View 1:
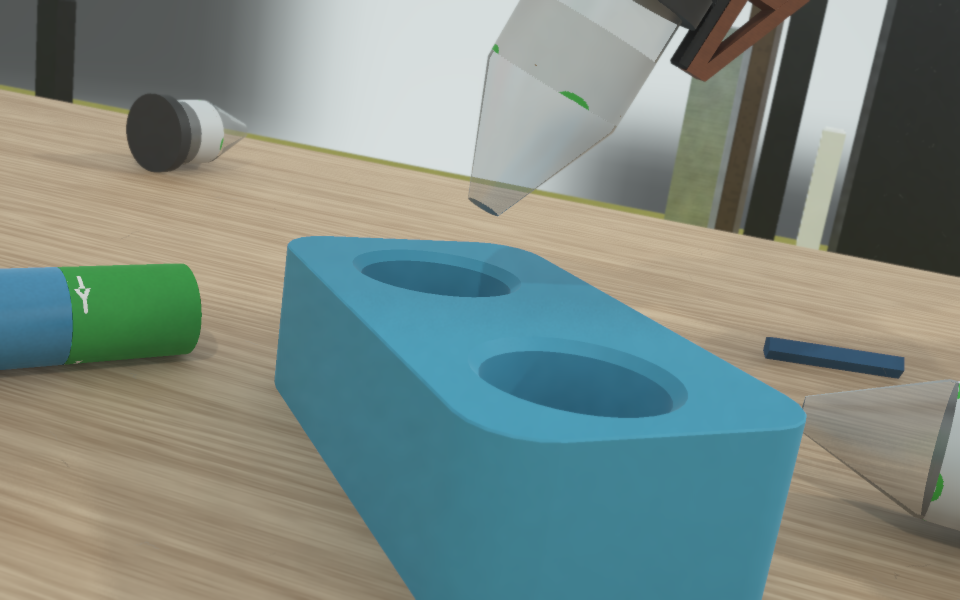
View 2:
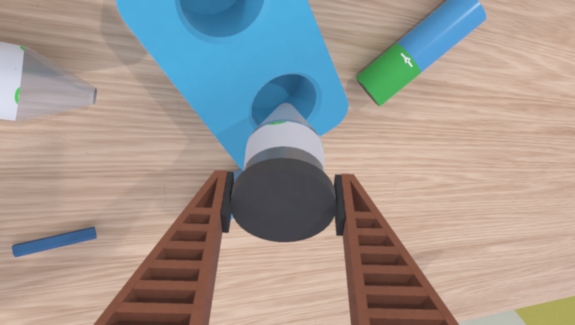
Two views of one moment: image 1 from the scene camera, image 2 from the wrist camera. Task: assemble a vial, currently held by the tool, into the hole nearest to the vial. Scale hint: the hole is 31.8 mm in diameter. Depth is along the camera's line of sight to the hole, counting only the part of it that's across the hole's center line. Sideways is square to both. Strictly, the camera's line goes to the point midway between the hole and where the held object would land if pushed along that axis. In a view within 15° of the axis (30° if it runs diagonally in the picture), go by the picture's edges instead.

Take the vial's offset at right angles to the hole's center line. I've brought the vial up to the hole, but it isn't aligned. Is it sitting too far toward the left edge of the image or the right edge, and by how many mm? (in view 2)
The left edge, 0.8 mm
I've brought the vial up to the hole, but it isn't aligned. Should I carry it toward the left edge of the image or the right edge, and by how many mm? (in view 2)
The right edge, 0.8 mm
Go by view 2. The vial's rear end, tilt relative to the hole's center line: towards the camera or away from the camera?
Towards
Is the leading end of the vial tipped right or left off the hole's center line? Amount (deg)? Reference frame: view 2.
Right, 19.4°
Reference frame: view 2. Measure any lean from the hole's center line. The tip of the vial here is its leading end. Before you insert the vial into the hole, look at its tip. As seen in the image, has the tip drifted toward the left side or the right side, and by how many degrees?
The right side, 19.4 degrees
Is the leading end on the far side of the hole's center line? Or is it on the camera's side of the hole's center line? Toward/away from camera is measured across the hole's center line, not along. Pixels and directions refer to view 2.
Camera's side
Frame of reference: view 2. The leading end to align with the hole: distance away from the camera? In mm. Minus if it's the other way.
13.6
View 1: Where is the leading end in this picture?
(483, 206)
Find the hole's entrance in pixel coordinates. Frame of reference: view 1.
(437, 271)
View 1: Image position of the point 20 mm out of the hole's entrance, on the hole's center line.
(450, 178)
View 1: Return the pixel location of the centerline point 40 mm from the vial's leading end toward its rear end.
(592, 24)
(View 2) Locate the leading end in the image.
(285, 110)
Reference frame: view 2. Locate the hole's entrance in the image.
(286, 107)
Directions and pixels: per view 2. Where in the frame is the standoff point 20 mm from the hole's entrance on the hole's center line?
(303, 133)
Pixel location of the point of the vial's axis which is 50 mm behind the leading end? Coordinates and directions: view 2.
(283, 199)
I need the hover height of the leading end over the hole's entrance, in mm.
17.2 mm
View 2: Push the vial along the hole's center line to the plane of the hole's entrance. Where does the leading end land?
(271, 88)
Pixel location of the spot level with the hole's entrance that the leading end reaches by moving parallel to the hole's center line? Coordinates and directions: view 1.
(470, 290)
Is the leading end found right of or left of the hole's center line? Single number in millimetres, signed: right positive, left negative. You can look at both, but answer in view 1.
7.3
